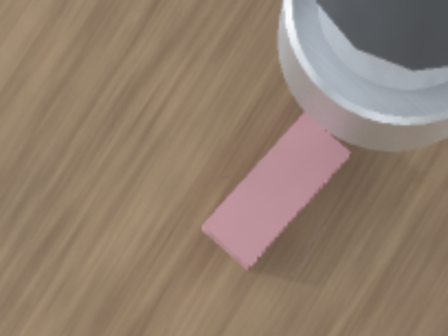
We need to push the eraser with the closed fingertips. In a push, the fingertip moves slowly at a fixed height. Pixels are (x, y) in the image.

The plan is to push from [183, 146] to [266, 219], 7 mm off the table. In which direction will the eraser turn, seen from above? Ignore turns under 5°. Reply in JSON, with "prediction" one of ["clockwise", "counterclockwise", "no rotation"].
{"prediction": "counterclockwise"}
